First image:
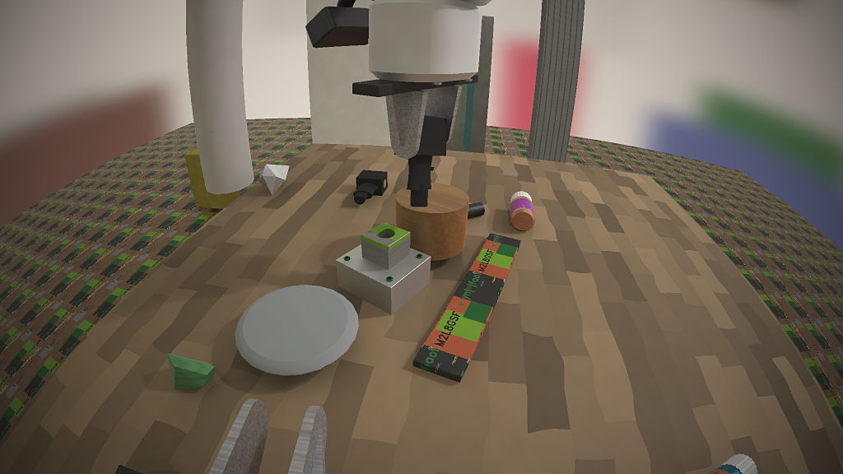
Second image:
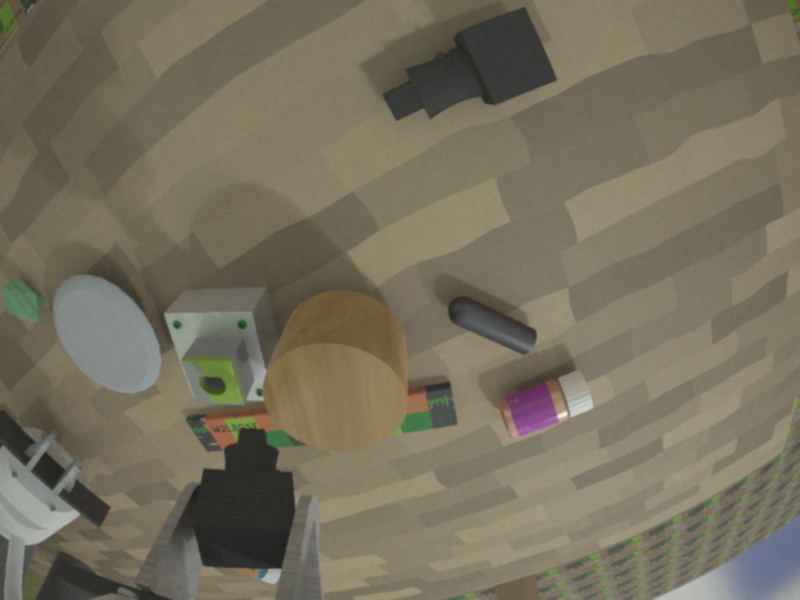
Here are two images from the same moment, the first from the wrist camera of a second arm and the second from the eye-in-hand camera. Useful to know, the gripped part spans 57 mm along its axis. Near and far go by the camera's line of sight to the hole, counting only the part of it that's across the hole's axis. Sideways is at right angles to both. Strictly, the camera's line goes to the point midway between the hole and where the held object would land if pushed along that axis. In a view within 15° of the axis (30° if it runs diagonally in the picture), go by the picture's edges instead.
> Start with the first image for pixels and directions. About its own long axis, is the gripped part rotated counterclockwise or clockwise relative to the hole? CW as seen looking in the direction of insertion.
clockwise
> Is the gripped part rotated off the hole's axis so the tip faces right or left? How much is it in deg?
left, 1°
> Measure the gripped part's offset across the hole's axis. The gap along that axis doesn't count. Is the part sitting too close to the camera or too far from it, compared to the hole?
Too far
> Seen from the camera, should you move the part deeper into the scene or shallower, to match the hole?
Shallower
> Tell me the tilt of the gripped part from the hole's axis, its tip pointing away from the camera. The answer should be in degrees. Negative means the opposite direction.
-18
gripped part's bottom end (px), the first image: (418, 206)
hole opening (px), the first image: (385, 233)
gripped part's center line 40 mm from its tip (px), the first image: (420, 143)
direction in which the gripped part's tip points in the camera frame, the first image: [-0.03, 0.98, 0.21]
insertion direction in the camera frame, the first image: [-0.02, 0.86, 0.51]
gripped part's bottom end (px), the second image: (252, 434)
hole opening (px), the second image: (212, 384)
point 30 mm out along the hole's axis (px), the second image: (185, 436)
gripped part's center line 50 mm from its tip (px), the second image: (247, 531)
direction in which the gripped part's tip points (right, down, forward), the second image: [-0.26, -0.29, 0.92]
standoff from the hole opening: 16 mm
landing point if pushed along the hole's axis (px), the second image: (262, 407)
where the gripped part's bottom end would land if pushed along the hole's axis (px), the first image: (418, 227)
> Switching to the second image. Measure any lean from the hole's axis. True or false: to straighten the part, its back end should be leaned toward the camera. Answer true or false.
false
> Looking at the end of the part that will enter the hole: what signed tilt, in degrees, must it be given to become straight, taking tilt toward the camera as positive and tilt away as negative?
17°
